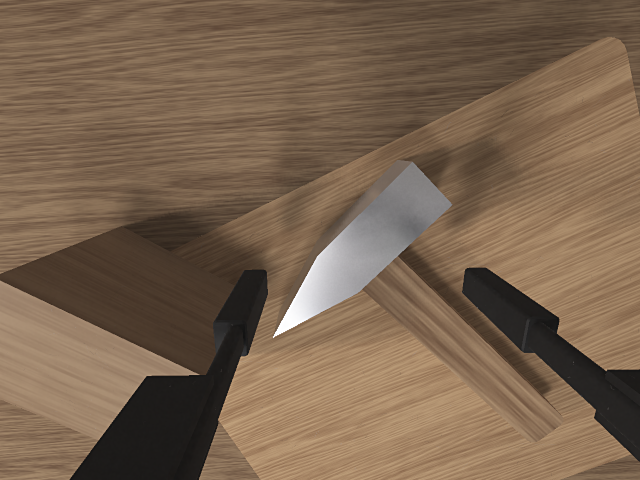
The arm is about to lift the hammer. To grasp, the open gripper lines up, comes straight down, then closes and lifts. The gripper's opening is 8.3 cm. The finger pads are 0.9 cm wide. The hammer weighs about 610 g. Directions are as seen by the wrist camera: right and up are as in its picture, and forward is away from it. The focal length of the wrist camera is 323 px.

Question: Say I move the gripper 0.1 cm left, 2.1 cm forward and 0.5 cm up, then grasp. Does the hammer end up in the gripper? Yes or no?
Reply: No

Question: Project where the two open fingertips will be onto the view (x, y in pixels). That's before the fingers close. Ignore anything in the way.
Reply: [273, 266] and [442, 265]
